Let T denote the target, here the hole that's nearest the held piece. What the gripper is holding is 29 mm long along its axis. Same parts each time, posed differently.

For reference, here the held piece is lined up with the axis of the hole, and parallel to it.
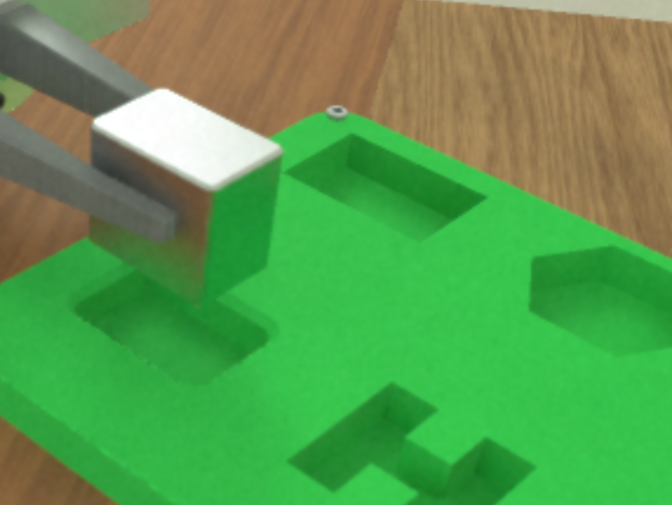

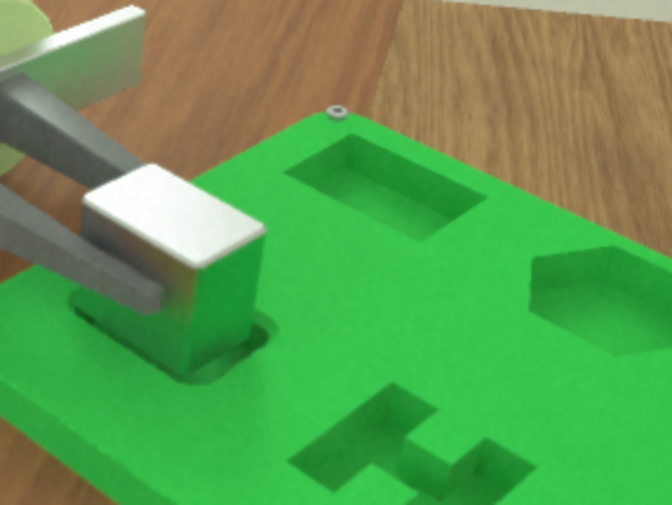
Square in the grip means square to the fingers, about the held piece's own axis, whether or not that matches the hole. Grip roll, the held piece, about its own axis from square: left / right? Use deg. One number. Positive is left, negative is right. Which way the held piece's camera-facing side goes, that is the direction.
0
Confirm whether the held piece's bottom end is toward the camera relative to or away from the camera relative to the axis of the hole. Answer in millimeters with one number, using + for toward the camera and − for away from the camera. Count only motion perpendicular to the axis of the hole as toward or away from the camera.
3.6
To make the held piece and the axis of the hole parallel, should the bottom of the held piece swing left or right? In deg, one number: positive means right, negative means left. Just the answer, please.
1
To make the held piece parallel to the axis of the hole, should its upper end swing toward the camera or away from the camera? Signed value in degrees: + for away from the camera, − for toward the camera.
-1
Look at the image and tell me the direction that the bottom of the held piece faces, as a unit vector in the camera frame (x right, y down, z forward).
[-0.03, 0.72, 0.69]

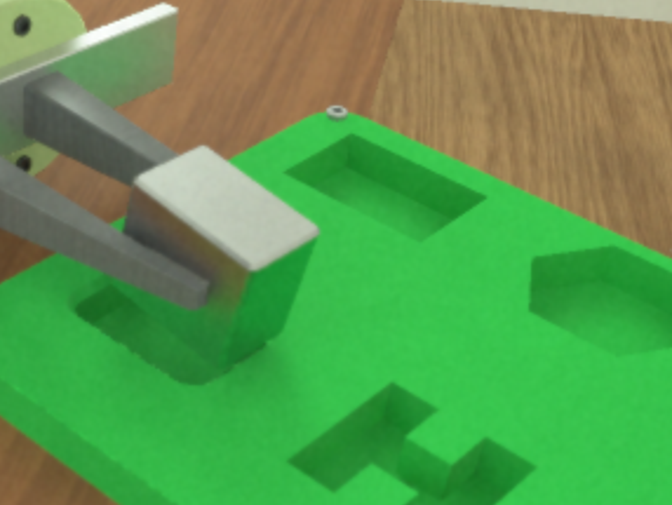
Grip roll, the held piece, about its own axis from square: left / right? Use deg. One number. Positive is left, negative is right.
0
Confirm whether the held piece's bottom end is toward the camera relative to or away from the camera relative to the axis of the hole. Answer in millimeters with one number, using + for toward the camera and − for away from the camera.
3.7
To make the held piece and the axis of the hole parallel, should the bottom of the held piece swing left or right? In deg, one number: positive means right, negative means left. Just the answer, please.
8
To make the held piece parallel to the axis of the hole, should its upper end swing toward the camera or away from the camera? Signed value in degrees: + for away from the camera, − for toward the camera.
4
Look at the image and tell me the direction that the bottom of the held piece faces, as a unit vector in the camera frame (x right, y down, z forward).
[-0.15, 0.64, 0.75]

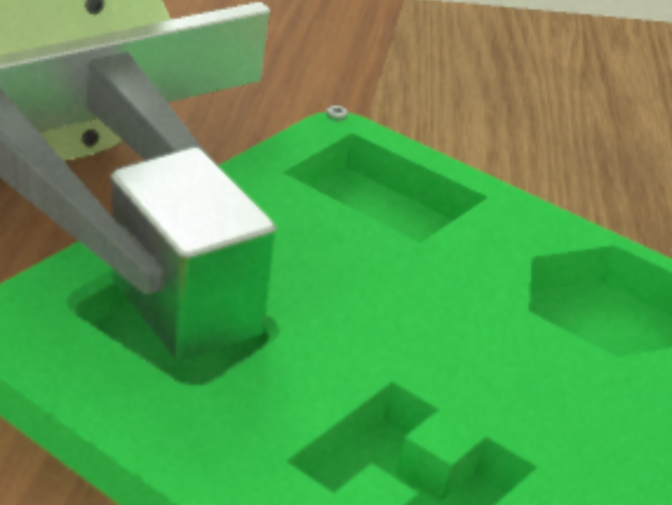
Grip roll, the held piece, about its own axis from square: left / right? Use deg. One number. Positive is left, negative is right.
2
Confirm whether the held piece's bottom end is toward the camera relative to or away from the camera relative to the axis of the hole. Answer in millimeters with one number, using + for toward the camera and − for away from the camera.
-3.1
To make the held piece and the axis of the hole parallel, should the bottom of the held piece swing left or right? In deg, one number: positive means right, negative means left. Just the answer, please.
-1
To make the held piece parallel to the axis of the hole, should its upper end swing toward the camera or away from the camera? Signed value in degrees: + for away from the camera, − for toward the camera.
2
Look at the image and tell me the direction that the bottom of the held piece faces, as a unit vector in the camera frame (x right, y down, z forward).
[0.02, 0.69, 0.72]

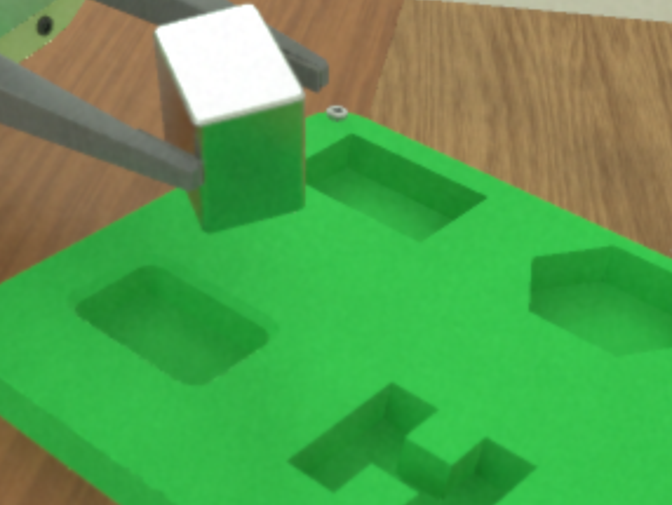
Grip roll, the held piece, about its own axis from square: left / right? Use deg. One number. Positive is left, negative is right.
32
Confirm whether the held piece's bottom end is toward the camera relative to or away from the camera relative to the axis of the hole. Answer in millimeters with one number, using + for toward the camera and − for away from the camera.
-14.0
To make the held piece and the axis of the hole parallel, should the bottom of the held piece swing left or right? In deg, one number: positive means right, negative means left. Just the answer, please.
-8
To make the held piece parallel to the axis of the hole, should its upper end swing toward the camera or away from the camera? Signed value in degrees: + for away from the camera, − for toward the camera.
8
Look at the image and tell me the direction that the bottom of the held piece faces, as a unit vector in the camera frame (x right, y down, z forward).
[0.14, 0.61, 0.78]

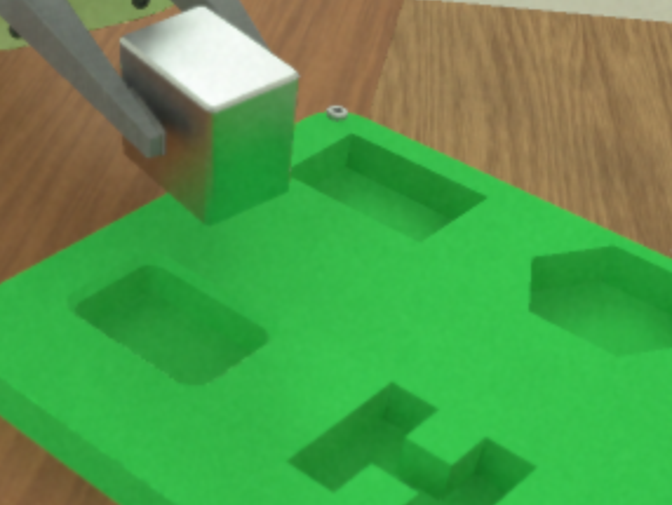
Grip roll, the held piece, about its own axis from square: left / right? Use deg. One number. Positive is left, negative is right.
-11
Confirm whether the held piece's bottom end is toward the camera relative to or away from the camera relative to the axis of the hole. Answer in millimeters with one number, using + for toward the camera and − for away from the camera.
-17.8
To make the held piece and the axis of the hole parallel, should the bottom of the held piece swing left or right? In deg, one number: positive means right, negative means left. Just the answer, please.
-3
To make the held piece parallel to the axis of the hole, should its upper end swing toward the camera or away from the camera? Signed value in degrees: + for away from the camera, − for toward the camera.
4
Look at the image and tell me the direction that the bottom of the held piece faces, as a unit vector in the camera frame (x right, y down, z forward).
[0.05, 0.66, 0.75]

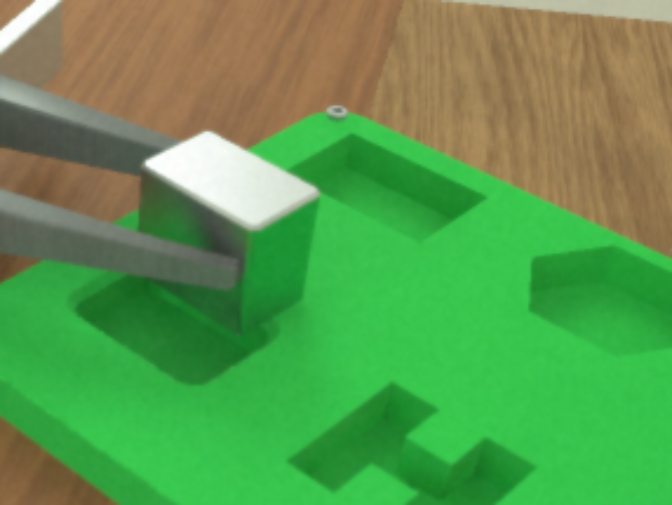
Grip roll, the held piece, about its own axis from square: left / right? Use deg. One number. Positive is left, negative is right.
22
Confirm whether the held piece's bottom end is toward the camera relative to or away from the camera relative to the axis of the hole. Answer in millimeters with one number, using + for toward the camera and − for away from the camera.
-12.1
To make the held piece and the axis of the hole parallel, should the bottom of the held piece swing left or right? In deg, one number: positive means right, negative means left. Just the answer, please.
0
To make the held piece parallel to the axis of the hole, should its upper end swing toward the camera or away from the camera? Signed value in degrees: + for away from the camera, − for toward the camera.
0
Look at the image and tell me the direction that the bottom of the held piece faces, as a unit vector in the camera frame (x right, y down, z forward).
[-0.01, 0.71, 0.70]
